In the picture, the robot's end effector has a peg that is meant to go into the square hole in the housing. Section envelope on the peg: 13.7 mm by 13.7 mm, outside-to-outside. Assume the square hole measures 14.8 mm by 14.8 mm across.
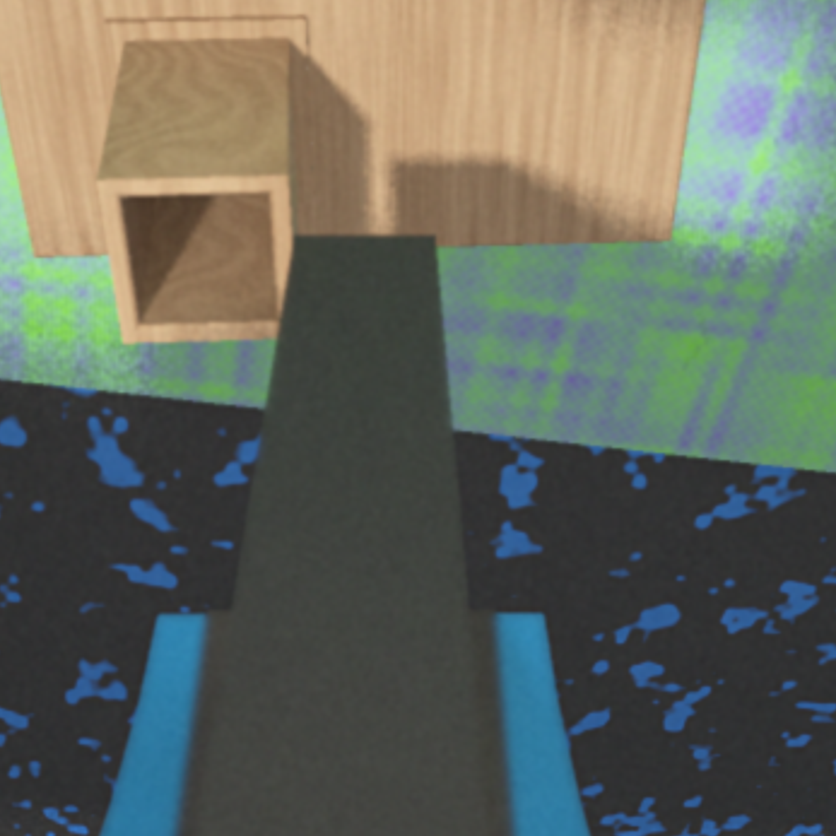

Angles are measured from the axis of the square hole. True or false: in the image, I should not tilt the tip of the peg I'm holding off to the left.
False

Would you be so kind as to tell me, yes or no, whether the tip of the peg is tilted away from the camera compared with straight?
Yes

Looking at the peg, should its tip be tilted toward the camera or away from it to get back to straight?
toward

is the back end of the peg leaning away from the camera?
no

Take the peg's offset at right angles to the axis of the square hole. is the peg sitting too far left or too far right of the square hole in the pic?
too far right

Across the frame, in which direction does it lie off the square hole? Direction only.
right

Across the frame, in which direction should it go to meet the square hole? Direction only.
left
